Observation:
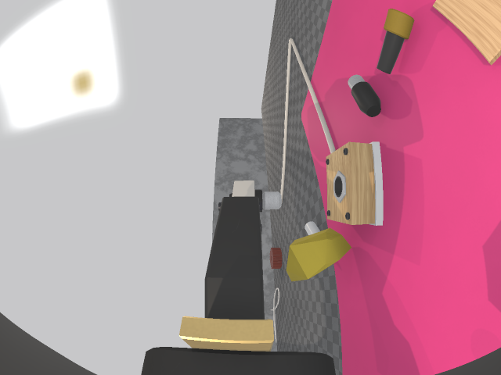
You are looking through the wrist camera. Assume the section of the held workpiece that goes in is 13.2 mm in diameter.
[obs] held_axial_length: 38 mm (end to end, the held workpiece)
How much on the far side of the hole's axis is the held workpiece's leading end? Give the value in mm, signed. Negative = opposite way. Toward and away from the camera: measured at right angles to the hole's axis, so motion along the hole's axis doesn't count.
6.7
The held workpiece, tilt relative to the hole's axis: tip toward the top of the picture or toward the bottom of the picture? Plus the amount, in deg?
1° up
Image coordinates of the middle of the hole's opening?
(338, 186)
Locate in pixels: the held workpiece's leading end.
(280, 200)
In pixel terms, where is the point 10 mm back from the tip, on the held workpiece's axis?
(267, 200)
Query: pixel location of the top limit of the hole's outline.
(338, 177)
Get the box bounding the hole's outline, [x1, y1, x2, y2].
[335, 177, 341, 195]
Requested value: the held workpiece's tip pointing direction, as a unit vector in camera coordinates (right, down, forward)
[1.00, -0.02, -0.01]
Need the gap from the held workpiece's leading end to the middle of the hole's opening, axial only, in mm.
43.0
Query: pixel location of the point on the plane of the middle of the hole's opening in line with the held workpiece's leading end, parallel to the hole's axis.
(335, 200)
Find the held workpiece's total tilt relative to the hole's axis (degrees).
1
